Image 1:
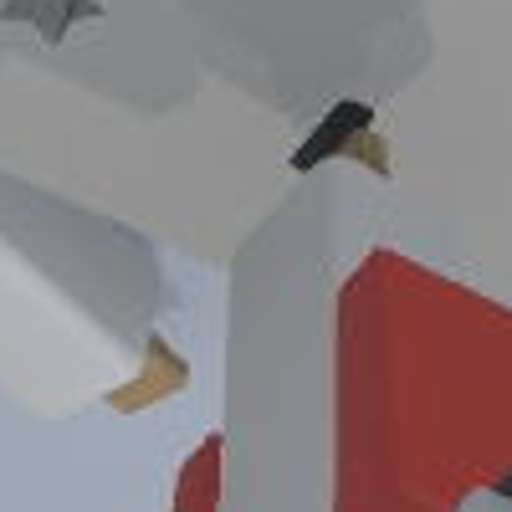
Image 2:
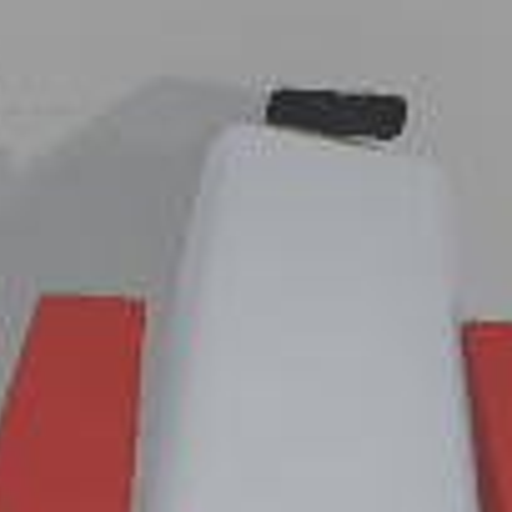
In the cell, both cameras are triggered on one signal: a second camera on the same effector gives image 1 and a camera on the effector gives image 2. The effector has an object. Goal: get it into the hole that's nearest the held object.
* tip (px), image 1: (342, 164)
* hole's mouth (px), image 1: (332, 138)
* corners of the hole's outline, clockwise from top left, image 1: (344, 95), (379, 112), (320, 180), (285, 164)
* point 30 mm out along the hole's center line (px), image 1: (325, 398)
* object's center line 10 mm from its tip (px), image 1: (346, 237)
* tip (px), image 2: (314, 149)
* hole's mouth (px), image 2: (336, 114)
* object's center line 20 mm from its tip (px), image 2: (306, 316)
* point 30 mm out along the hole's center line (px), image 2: (377, 366)
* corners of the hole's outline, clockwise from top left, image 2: (269, 87), (409, 96), (401, 140), (264, 132)
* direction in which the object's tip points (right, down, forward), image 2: [0.05, -0.54, 0.84]
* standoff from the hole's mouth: 5.3 mm
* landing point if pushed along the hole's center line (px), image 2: (309, 113)
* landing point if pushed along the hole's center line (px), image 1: (343, 125)
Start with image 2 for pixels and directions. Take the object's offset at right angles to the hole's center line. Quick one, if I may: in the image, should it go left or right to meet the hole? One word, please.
right
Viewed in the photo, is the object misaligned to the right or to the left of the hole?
Left
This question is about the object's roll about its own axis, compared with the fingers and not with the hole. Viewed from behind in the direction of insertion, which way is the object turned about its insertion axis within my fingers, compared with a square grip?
Clockwise
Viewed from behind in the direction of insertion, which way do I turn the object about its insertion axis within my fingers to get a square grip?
Anticlockwise
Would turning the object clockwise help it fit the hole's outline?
No.
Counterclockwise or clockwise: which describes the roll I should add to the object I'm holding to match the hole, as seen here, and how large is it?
Counterclockwise, 6°.
